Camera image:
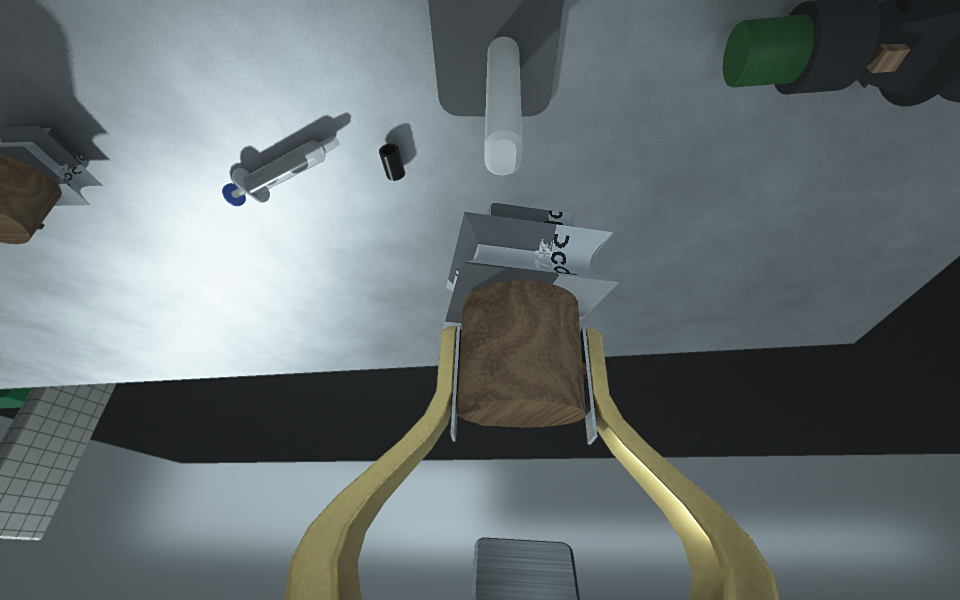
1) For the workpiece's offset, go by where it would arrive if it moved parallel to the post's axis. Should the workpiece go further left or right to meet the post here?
left
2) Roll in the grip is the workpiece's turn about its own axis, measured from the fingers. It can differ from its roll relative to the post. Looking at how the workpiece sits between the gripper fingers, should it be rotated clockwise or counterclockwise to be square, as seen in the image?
Counterclockwise
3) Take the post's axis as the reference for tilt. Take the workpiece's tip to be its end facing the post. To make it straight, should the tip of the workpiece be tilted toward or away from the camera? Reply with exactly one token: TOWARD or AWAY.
AWAY
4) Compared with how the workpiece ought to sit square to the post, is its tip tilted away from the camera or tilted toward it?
Toward it
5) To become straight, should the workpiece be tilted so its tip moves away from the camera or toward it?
It should be tilted so its tip moves away from the camera.
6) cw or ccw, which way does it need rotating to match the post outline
ccw
